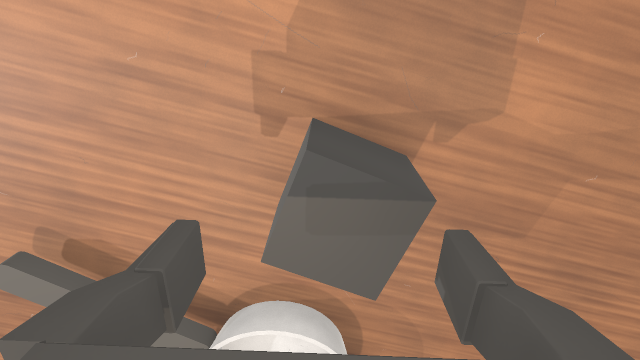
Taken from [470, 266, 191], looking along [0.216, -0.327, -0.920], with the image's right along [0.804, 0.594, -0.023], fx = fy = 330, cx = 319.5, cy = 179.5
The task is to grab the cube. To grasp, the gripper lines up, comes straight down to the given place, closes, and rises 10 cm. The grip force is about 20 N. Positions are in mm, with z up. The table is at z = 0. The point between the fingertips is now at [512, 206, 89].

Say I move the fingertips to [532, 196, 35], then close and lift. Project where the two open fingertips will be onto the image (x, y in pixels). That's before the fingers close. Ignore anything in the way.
[261, 221] and [422, 227]

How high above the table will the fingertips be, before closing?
35 mm

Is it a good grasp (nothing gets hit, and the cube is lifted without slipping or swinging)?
Yes

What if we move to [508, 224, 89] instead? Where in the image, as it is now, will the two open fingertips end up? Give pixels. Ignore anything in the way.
[217, 207] and [468, 216]

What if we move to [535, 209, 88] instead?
[260, 271] and [487, 279]
